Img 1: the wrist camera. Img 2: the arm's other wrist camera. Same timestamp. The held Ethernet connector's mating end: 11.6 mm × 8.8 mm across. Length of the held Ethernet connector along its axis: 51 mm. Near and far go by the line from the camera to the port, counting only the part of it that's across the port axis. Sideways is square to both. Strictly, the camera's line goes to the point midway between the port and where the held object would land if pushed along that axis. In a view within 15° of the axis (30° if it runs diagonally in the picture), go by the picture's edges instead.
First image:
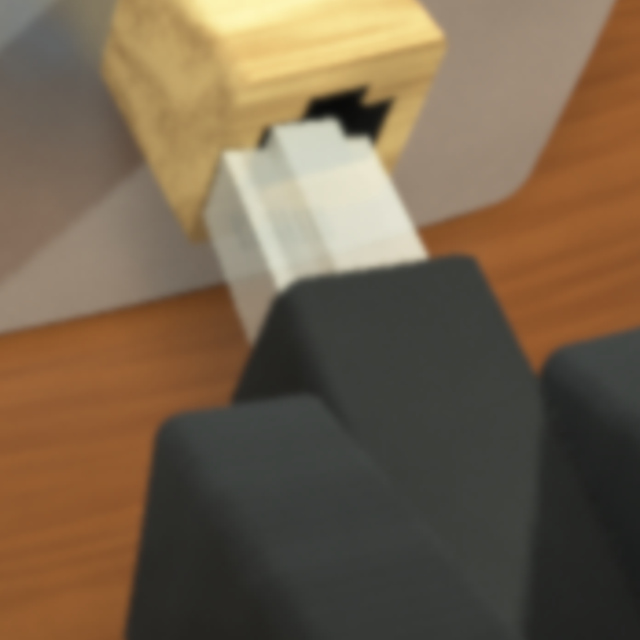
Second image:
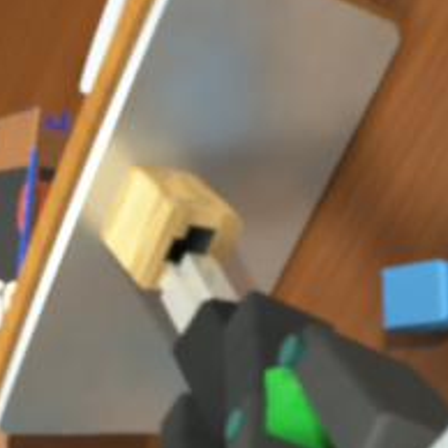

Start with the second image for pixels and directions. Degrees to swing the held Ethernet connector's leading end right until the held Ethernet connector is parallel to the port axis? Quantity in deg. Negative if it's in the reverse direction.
-9

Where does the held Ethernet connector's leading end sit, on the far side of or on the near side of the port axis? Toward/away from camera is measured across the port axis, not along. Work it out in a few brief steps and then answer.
The second image: leading end at [187, 276], port at [191, 252]
The first image: leading end at [284, 175], port at [318, 144]
Let g be the gap along the axis, d the offset away from the second image's camera, and s the offset to the right in the second image
s ≈ -3.8 mm
In the second image it looks 3.0 mm out along the axis: 0.7 g + 0.71 d + 0.01 s = 3.0
In the first image it looks -3.3 mm across the axis (right is positive): -0.93 d + 0.36 s = -3.3
Solving: g = 2.2 mm, d = 2.1 mm
So: far side

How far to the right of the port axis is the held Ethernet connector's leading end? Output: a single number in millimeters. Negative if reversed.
-3.8

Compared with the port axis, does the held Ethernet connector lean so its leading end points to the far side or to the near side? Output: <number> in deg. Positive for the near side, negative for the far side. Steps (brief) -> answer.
If it were straight, the held Ethernet connector would be seen about 45° from end-on
It's seen about 48° from end-on
Its tail end leans 48 - 45 = 3° to the far side, so its leading end points to the near side
So: 3

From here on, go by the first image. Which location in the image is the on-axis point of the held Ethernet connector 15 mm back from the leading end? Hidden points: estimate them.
[351, 329]

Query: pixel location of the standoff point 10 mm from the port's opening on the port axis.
[379, 240]

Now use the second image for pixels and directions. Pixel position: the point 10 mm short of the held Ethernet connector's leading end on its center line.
[205, 310]

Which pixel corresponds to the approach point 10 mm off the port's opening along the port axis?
[215, 279]

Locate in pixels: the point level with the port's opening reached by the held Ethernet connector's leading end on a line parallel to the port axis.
[182, 270]

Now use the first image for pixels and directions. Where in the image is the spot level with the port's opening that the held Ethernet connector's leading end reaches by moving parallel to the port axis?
[271, 154]

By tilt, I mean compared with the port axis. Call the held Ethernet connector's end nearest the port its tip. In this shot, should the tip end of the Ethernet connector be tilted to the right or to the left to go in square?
It should be tilted to the left.
